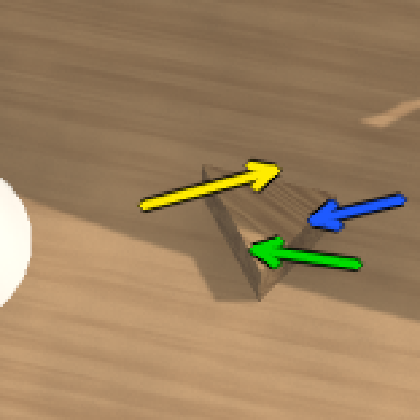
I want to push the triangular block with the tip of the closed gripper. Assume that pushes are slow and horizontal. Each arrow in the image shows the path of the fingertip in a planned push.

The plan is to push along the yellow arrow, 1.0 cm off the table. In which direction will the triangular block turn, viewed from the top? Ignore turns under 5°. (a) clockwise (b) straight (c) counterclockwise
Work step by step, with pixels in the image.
The push goes from (144, 205) to (274, 170).
In the image, it goes mostly right.
The center of mass is at (265, 225).
The push's line passes above the center of mass.
Pushing right, above the center of mass, turns it clockwise.
Answer: a
